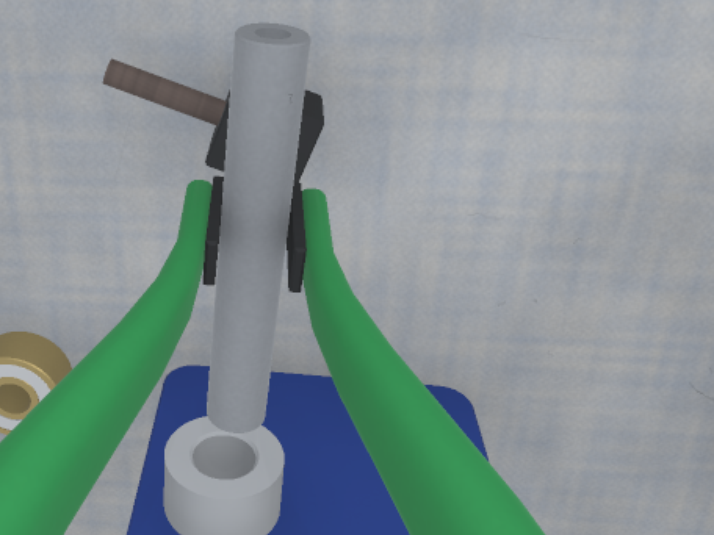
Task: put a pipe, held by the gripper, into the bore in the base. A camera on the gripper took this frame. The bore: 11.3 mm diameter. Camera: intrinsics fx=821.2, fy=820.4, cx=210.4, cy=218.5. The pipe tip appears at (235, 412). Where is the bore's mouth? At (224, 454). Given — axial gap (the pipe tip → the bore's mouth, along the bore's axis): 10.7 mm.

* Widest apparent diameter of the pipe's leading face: 59 px
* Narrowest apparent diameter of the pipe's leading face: 41 px
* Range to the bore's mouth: 15.3 cm
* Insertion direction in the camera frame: [-0.03, 0.90, 0.44]
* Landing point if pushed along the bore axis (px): (233, 459)
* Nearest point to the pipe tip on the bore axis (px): (226, 406)
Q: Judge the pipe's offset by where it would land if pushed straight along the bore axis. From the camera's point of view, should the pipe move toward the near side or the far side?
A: Toward the far side.
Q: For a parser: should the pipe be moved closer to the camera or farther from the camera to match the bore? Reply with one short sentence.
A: It should be moved farther from the camera.
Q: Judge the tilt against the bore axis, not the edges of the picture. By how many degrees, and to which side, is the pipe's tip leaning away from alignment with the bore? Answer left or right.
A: 2 degrees, left
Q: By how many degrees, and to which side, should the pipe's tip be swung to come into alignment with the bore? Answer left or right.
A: 2 degrees, right
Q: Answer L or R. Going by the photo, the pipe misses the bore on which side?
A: R
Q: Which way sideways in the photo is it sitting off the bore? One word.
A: right
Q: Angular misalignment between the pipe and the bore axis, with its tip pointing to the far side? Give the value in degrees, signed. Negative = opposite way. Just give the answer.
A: 3
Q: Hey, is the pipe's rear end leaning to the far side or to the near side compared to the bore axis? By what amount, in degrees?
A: 3 deg to the near side
